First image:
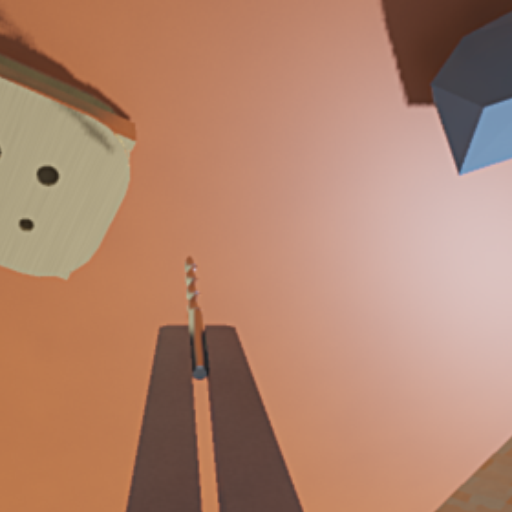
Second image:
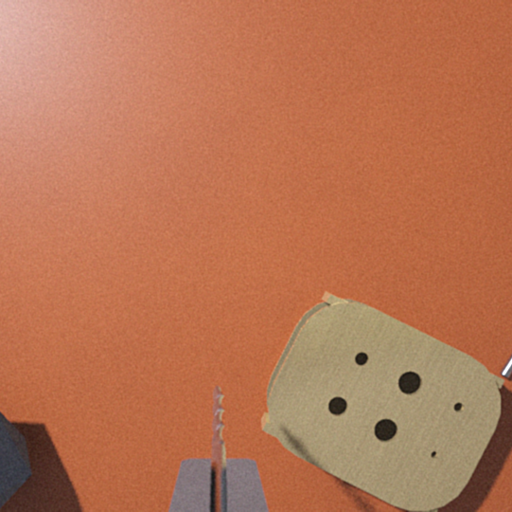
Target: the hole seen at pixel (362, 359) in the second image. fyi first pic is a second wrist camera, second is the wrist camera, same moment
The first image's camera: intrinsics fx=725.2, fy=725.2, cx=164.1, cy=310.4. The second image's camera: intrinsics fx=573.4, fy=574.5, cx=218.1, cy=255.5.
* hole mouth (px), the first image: [26, 224]
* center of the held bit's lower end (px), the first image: [190, 261]
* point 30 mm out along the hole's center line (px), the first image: [13, 288]
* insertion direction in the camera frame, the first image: [-0.05, -0.62, 0.79]
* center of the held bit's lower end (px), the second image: [218, 390]
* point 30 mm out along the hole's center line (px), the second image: [385, 381]
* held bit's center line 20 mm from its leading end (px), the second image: [218, 427]
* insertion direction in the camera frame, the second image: [0.05, -0.02, 1.00]
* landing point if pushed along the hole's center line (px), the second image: [222, 370]
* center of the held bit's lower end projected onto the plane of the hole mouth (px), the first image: [183, 209]
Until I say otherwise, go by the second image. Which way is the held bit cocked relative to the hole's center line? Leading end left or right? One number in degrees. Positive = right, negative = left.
-3
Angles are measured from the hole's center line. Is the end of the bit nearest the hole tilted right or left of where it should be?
left
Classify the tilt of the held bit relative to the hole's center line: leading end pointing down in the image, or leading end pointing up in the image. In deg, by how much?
11 deg up
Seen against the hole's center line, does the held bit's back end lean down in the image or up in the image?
down
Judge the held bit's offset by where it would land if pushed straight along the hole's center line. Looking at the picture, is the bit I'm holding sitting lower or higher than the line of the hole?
lower
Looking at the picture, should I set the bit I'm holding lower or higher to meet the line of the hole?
higher
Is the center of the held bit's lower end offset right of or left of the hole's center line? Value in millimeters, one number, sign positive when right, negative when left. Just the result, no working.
-43.9
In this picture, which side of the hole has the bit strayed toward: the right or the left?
It has strayed toward the left.
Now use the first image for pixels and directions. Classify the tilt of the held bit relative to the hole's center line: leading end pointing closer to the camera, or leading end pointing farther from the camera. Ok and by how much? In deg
11 deg farther
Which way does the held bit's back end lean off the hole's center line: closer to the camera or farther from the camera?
closer
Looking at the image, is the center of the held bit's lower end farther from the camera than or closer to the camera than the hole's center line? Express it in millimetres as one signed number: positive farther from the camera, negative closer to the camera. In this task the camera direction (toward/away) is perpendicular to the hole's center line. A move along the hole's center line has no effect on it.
-7.5
